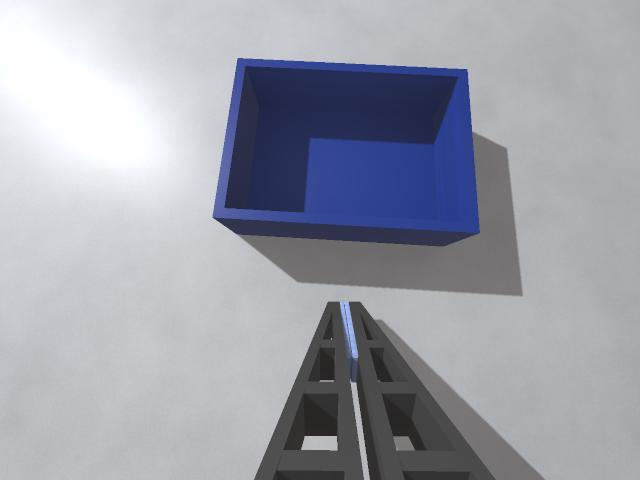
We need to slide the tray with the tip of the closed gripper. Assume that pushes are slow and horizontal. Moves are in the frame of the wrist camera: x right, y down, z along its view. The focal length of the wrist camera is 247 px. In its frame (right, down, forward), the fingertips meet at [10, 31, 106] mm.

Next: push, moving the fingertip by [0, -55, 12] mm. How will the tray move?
It slides along with almost no turn.

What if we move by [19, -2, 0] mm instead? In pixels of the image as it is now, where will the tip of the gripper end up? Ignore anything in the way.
[386, 306]

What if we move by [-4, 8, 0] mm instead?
[335, 331]

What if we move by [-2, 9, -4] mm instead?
[339, 335]

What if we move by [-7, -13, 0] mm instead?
[327, 281]
